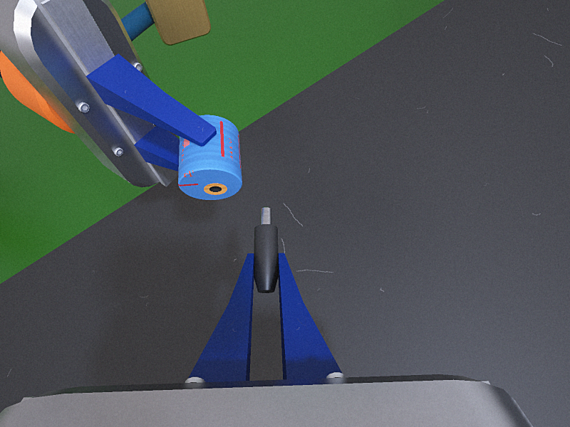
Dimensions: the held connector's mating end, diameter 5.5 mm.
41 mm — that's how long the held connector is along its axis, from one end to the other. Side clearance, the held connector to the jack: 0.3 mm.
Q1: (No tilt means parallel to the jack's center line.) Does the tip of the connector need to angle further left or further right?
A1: Further left
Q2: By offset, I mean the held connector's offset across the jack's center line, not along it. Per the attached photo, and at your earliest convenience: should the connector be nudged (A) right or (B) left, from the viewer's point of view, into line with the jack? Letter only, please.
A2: B
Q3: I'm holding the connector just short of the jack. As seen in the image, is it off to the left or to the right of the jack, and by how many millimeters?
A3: To the right, 24.3 mm
